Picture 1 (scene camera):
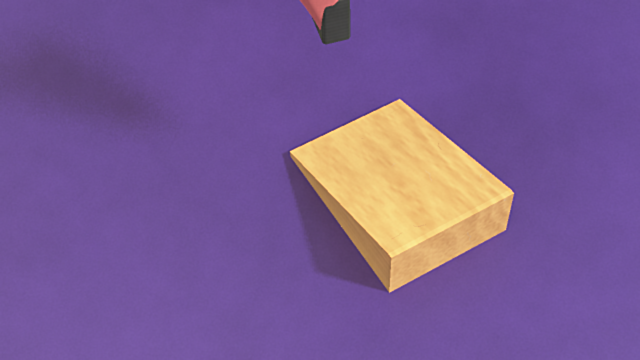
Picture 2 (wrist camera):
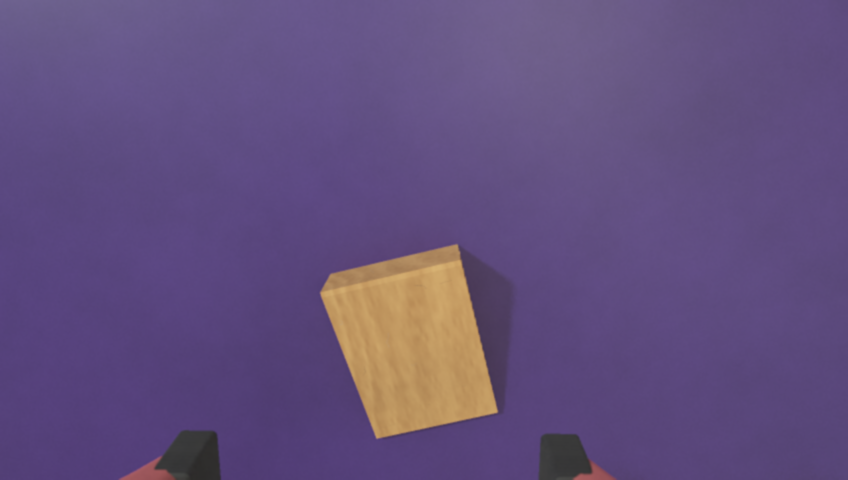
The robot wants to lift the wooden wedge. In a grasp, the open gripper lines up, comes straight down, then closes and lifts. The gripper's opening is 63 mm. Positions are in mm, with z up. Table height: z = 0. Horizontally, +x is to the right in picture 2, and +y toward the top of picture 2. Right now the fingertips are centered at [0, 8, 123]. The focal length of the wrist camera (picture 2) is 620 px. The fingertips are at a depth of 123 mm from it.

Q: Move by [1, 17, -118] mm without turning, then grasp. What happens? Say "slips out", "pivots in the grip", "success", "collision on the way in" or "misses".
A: slips out

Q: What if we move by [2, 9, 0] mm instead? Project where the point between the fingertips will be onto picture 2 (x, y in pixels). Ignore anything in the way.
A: [390, 428]

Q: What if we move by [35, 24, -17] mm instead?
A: [544, 328]
